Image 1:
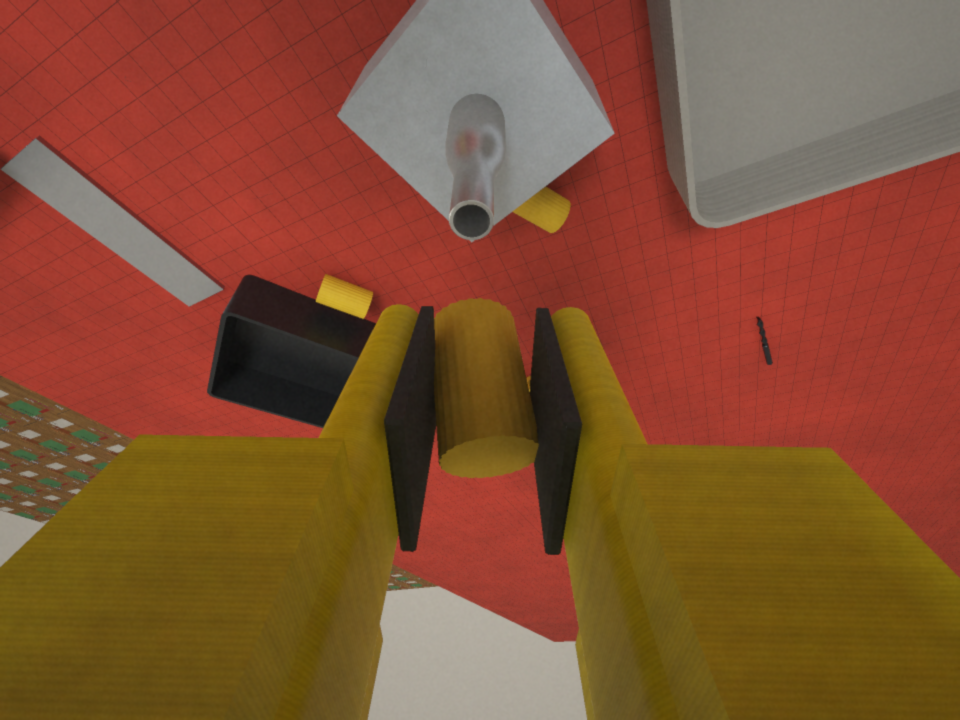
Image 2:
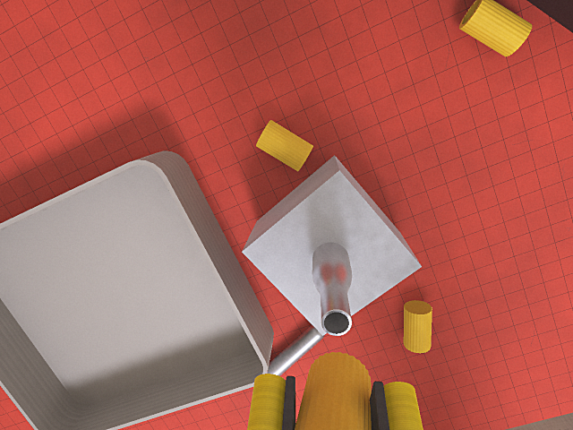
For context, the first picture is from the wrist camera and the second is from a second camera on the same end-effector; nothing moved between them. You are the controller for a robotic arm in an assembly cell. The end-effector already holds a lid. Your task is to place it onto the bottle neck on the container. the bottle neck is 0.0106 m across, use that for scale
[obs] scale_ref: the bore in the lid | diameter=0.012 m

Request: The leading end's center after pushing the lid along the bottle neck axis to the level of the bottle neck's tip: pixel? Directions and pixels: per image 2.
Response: (333, 314)
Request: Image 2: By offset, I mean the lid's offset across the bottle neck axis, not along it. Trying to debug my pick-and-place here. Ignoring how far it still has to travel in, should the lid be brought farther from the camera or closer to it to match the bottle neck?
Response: Farther
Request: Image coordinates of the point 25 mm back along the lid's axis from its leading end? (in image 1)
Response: (488, 447)
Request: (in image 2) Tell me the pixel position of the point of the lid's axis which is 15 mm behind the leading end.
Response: (334, 422)
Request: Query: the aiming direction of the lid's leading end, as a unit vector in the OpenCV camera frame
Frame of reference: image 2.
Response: [0.21, -0.22, 0.95]
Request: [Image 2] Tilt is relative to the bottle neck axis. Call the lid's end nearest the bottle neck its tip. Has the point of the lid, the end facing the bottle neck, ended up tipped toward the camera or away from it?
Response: Away from it
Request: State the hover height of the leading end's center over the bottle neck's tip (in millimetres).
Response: 31.0 mm
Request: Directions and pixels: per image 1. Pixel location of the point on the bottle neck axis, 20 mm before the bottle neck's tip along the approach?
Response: (468, 276)
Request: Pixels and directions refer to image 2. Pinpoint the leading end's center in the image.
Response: (339, 379)
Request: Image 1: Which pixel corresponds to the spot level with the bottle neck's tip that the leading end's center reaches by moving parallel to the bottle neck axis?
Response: (476, 234)
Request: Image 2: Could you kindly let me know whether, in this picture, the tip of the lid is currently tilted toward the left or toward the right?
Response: The tip is tilted toward the right.
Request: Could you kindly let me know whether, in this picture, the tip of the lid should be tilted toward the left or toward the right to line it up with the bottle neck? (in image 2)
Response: The tip should be tilted toward the left.
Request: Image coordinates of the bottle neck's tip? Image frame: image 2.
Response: (336, 323)
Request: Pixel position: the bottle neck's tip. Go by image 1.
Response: (471, 221)
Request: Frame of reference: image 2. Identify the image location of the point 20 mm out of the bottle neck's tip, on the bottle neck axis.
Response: (340, 362)
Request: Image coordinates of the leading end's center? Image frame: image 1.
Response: (472, 327)
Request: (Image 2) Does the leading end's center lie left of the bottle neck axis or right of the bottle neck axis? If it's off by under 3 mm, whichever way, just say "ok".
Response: ok
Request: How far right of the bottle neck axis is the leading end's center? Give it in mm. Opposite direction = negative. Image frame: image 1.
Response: +1.3
